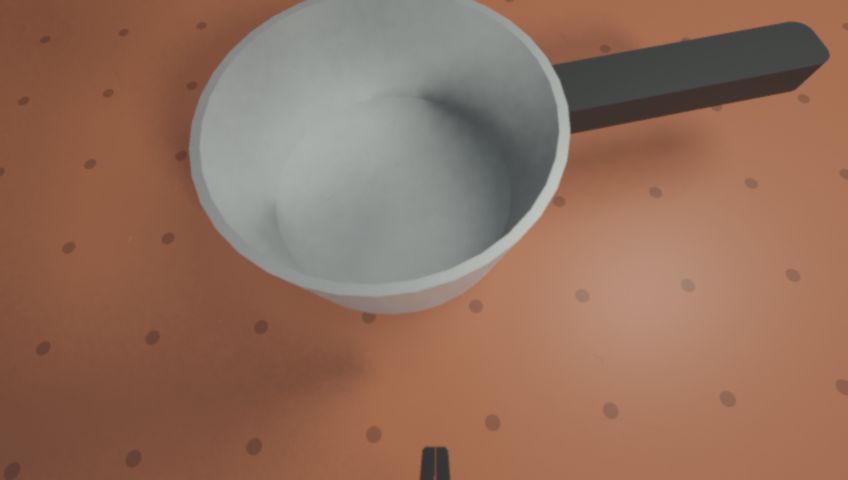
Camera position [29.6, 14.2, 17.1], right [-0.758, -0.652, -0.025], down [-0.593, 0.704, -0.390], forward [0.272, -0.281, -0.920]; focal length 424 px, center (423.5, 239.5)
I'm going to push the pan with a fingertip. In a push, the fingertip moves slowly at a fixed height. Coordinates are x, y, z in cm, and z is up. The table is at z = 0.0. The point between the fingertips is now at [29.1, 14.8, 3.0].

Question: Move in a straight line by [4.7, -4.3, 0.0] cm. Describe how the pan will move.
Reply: It slides along with almost no turn.

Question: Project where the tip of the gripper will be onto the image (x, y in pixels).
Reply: [411, 252]
